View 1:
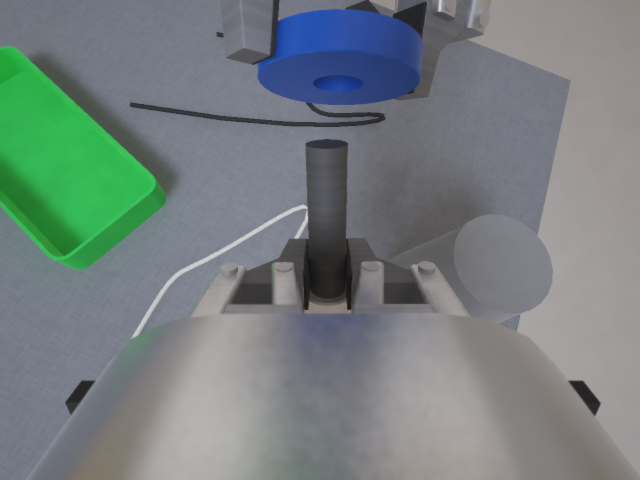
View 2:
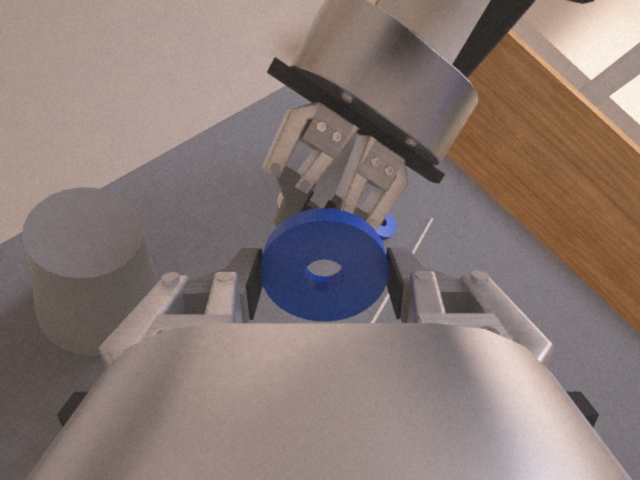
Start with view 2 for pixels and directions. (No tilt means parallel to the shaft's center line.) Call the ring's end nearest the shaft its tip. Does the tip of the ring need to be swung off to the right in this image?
No.

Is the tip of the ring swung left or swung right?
It's swung right.

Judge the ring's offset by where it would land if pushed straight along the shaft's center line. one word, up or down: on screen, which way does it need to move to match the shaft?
up

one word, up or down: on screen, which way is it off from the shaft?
down

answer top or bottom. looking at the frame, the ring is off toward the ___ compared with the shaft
bottom

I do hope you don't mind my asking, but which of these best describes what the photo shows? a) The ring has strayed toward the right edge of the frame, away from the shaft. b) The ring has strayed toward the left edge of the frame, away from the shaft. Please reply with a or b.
b

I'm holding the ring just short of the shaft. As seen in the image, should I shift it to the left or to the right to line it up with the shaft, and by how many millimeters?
To the right, 5 mm

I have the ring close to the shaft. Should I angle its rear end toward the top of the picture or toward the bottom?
Top
